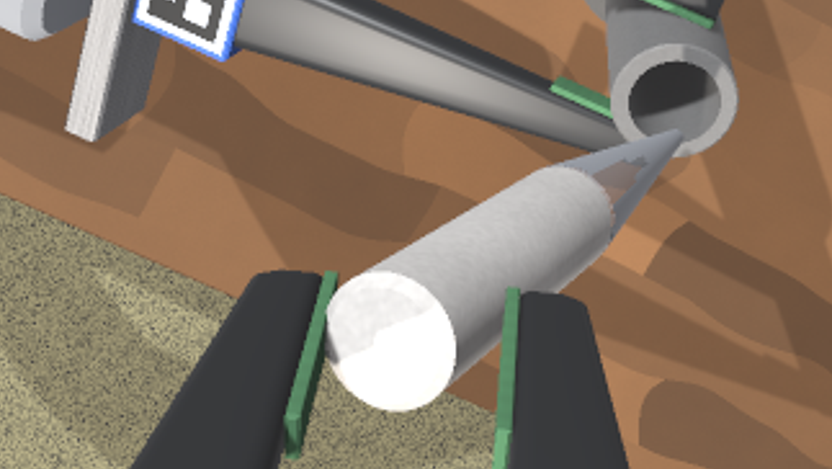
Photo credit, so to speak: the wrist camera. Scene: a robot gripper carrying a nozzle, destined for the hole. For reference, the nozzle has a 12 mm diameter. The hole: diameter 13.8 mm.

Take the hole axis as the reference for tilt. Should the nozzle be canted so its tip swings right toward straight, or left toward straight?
Left

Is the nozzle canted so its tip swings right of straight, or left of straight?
Right

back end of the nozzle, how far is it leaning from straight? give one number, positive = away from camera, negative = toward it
-20°

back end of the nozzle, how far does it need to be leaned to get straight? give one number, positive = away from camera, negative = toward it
+20°

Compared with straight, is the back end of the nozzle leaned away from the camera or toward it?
Toward the camera

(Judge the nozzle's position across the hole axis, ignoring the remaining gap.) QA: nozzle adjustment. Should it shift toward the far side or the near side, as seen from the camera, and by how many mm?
Near side, 2.3 mm

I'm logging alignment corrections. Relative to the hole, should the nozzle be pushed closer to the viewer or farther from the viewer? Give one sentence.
It should be pushed closer to the viewer.

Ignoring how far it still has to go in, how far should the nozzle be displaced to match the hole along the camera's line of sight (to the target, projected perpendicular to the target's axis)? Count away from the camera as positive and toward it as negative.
-2.3 mm
